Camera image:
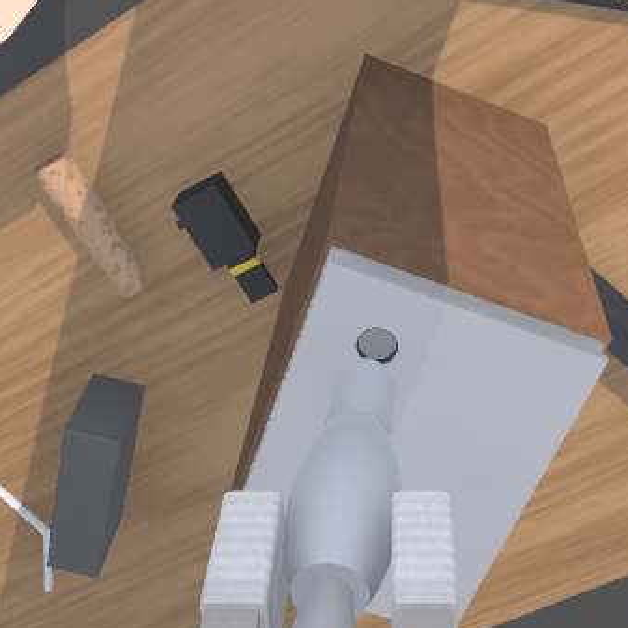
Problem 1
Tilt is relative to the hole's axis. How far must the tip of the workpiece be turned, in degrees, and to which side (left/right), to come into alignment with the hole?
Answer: 2.1 degrees, left
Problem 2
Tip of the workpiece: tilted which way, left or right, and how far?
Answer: 2.1° to the right
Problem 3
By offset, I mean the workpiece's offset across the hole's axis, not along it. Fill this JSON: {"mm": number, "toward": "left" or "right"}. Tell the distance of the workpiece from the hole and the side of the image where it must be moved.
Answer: {"mm": 1.2, "toward": "right"}
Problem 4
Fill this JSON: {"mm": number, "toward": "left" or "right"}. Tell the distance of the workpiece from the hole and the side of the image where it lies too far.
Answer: {"mm": 1.2, "toward": "left"}
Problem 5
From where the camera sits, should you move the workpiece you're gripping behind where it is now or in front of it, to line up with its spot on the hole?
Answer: Behind
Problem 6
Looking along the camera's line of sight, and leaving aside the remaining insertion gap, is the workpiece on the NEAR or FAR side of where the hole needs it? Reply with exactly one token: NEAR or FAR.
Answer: NEAR
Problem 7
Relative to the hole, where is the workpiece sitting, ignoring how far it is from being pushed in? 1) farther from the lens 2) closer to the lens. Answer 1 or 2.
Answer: 2
